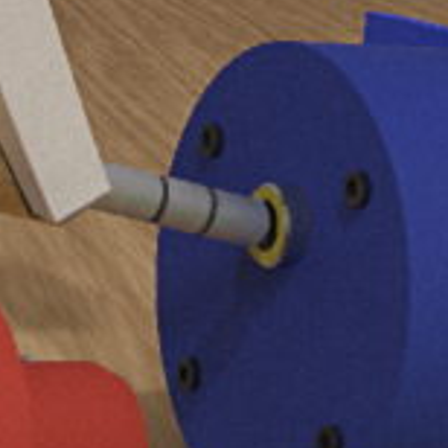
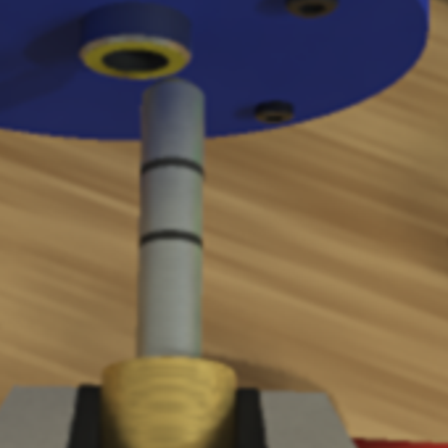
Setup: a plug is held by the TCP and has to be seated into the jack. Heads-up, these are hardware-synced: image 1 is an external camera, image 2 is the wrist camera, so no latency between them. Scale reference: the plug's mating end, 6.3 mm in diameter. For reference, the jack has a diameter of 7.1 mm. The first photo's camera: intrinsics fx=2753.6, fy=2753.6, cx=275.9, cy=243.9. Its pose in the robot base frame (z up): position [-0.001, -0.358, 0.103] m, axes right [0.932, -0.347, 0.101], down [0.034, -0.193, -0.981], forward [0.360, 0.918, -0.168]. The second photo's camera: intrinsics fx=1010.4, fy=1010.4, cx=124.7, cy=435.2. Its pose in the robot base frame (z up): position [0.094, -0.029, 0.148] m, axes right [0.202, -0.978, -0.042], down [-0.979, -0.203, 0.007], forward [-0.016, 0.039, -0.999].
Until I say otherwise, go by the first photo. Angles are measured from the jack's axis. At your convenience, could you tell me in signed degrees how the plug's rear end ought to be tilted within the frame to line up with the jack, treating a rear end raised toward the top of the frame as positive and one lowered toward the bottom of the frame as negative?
-11.5°
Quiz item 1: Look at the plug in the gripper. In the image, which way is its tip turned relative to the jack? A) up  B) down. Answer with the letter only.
B
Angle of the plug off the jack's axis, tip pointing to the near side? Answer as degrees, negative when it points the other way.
-2.7
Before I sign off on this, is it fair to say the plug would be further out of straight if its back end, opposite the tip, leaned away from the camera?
No
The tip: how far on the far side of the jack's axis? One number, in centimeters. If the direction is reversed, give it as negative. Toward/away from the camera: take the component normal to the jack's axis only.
-0.41
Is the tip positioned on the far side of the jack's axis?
No
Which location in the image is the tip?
(260, 225)
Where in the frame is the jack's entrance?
(264, 225)
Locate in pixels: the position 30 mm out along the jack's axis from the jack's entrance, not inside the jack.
(64, 224)
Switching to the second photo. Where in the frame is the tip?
(173, 89)
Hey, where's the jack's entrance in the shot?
(135, 60)
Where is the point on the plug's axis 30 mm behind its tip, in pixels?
(168, 374)
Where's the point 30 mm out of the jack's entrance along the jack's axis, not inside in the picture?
(127, 352)
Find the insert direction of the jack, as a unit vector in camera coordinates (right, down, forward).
[0.03, -1.00, -0.01]
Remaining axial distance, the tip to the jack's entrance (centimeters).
0.32 cm
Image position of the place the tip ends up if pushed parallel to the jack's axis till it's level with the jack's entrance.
(173, 58)
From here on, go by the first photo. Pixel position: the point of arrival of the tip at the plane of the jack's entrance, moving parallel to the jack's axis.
(280, 225)
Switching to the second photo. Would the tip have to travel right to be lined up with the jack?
No
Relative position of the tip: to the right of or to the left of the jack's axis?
Right
